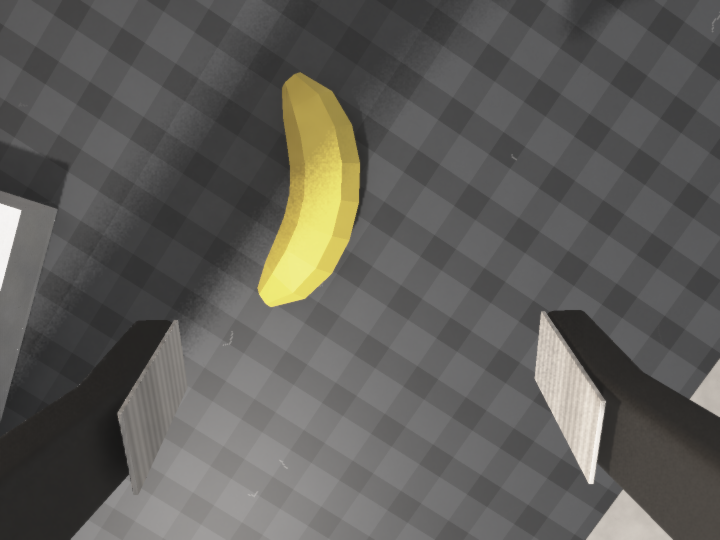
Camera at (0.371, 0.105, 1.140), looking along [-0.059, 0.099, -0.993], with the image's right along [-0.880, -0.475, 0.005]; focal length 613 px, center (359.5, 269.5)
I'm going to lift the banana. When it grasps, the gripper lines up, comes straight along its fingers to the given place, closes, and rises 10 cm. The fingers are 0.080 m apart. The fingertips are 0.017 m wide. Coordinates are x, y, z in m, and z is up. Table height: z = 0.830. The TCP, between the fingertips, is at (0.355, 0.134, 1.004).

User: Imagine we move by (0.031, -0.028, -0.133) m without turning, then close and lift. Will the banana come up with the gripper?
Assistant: No.

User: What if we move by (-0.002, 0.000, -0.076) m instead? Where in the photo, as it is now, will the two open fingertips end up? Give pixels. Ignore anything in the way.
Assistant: (250, 302) and (479, 296)

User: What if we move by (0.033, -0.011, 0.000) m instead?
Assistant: (70, 239) and (432, 230)

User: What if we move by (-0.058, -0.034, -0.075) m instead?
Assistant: (438, 294) and (668, 288)

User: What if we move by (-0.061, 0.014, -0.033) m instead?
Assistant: (385, 464) and (663, 457)
